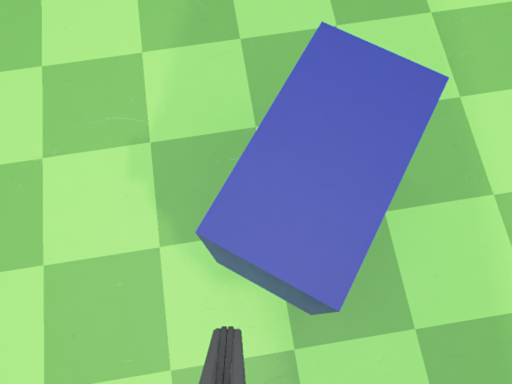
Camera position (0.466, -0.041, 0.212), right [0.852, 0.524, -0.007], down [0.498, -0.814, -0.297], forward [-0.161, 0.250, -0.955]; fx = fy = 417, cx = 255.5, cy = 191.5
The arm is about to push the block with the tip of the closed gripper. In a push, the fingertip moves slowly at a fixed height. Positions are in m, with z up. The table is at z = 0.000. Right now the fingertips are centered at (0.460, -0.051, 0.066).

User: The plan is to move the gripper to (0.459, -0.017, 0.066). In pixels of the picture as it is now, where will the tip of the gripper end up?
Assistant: (277, 251)

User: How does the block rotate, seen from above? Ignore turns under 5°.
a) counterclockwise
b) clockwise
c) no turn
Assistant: c
